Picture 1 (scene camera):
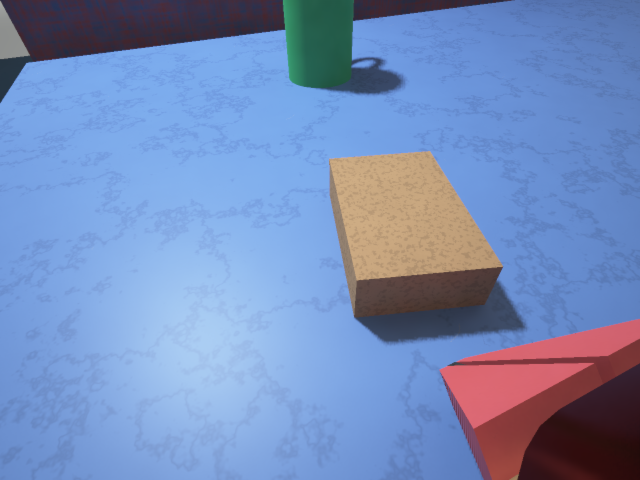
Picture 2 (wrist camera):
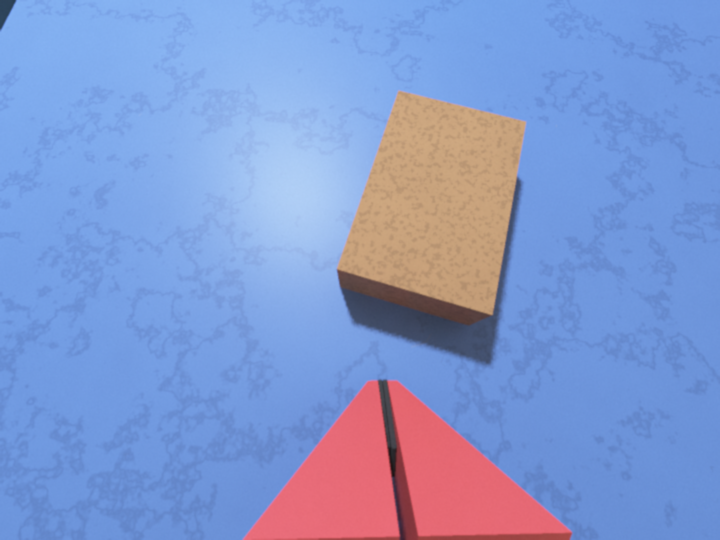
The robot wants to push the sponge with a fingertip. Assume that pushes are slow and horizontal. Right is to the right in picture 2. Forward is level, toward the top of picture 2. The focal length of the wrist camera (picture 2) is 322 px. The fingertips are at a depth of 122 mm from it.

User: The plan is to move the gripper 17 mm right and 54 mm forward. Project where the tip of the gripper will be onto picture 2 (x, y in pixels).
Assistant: [418, 258]

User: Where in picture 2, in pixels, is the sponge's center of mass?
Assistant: [432, 204]

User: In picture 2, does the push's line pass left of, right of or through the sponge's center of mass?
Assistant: Through it

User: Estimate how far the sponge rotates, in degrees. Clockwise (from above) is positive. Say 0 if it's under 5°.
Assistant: 0
